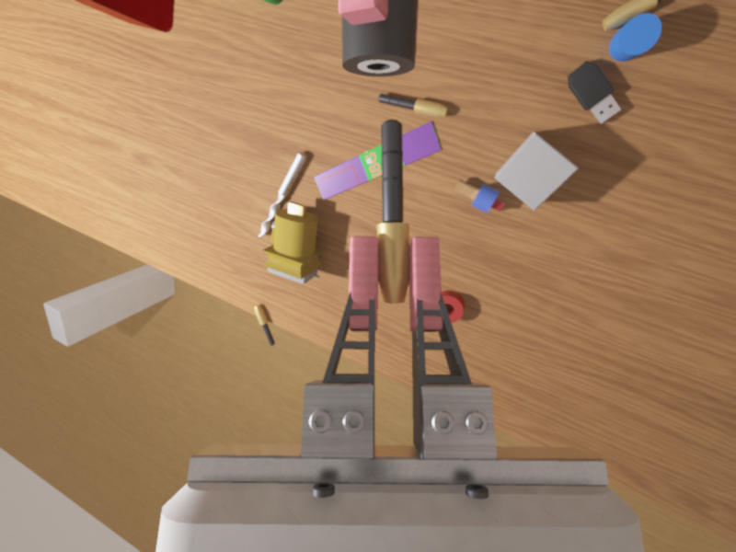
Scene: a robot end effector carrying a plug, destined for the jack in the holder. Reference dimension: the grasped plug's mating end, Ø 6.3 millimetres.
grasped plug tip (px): (391, 122)
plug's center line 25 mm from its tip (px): (392, 207)
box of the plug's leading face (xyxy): [384, 119, 399, 125]
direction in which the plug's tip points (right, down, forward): [-0.02, -1.00, -0.05]
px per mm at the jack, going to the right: 3.5
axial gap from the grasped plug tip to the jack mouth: 14.4 mm
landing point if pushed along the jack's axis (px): (393, 67)
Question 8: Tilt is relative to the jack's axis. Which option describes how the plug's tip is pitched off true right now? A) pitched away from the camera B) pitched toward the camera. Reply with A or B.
A
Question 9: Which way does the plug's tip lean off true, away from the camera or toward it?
Away
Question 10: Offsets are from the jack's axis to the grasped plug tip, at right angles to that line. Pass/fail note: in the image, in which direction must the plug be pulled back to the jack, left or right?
Left
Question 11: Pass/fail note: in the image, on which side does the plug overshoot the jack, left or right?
Right
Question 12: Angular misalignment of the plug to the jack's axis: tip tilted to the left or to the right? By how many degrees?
left, 2°
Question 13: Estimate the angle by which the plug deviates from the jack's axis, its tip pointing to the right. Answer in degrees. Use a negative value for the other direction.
-2
